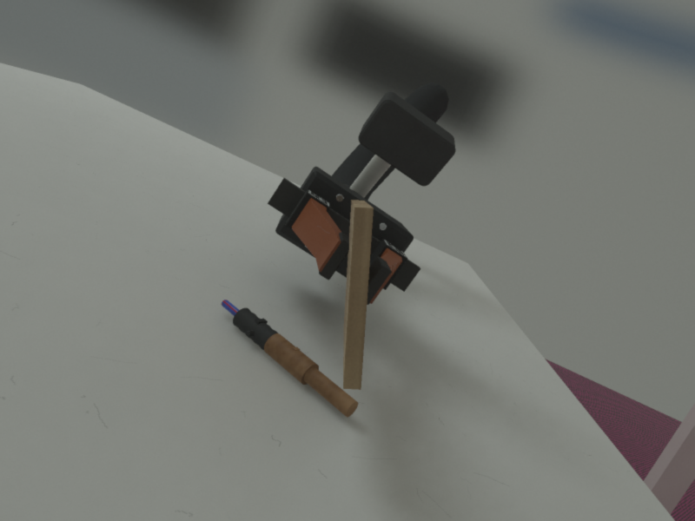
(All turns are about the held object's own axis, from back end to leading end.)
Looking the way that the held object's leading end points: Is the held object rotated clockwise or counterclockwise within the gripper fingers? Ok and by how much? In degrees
clockwise, 30°
